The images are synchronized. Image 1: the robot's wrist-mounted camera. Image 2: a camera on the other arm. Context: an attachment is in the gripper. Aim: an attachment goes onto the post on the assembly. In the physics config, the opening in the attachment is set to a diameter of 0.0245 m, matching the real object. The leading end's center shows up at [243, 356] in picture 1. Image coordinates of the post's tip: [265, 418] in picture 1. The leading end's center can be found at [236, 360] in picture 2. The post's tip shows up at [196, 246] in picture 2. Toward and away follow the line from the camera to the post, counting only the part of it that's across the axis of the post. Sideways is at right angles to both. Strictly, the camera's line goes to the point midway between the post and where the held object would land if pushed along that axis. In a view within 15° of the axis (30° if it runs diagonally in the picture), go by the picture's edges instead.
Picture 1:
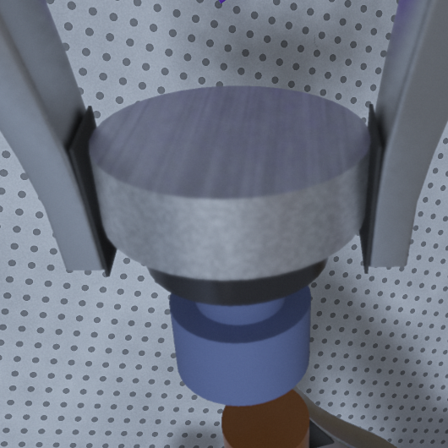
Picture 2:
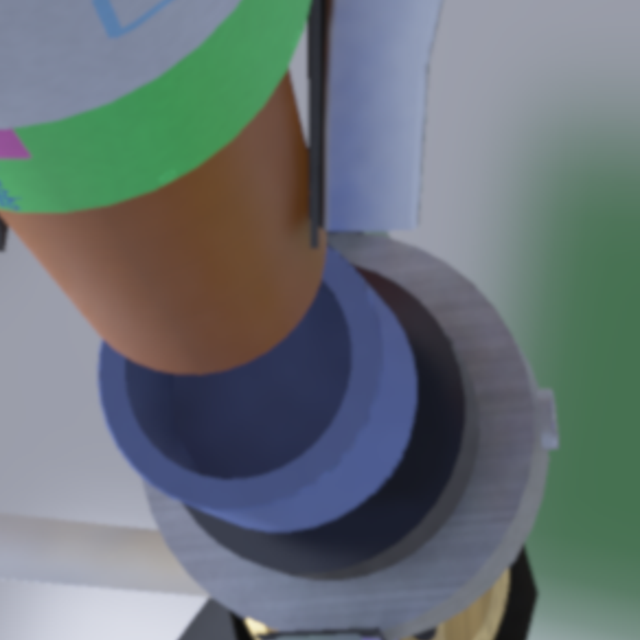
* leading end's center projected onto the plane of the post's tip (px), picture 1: [249, 418]
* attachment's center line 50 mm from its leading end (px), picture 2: [346, 438]
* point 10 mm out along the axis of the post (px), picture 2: [211, 277]
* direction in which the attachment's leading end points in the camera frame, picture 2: [-0.26, -0.30, -0.92]
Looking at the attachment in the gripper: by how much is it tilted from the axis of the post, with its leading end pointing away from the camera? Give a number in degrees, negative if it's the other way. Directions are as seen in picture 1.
-10
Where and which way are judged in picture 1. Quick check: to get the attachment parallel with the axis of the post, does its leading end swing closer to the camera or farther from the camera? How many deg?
farther, 10 degrees
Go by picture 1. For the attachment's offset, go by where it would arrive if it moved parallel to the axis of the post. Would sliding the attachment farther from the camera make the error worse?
Yes
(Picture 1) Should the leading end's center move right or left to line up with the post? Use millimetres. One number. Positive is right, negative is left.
4
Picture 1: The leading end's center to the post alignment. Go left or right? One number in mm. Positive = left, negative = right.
-4
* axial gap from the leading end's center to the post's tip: 26 mm
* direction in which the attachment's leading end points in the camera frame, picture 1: [-0.01, 0.84, 0.55]
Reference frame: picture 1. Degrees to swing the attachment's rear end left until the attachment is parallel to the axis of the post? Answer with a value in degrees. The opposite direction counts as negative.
2
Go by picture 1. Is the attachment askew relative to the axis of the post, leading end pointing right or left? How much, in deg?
left, 2 degrees
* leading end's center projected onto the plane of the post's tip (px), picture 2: [200, 291]
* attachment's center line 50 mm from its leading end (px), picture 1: [233, 163]
